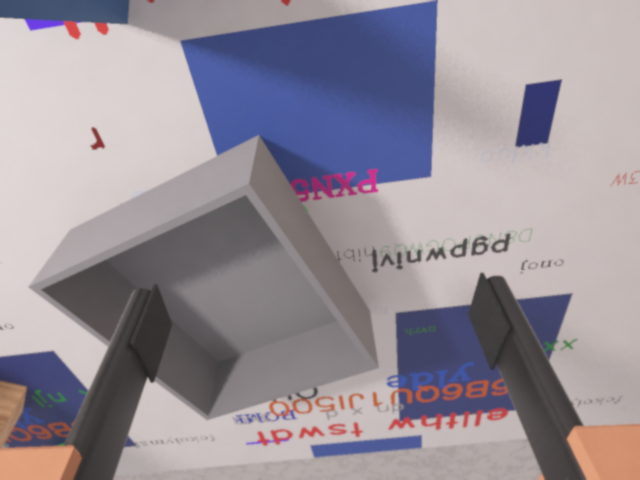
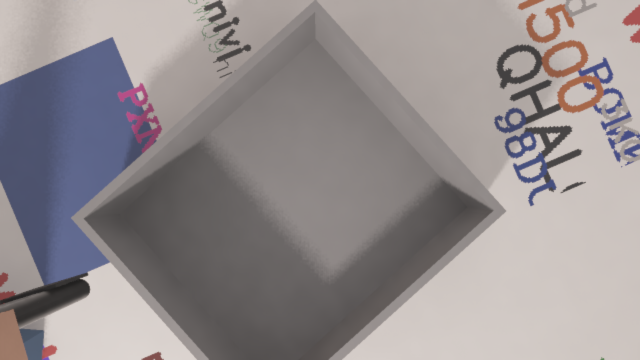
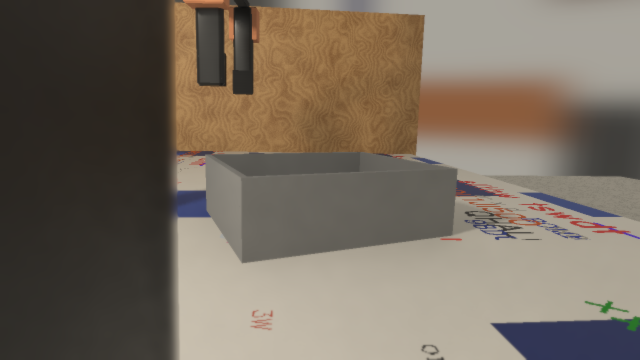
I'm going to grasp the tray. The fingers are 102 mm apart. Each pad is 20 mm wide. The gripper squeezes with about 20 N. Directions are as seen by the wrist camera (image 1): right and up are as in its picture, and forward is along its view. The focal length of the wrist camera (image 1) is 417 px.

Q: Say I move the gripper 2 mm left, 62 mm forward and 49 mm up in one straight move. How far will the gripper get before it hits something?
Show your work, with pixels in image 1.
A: Path of the gripper's tip: (319, 299) to (315, 177)
Height above the table: 98 mm to 19 mm
After 52 mm, a finger hits the tray at (196, 217).
Answer: About 52 mm

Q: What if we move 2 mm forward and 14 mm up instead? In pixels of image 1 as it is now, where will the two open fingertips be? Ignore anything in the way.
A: (168, 263) and (471, 252)

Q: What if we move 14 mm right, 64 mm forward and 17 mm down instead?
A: (242, 319) and (453, 311)
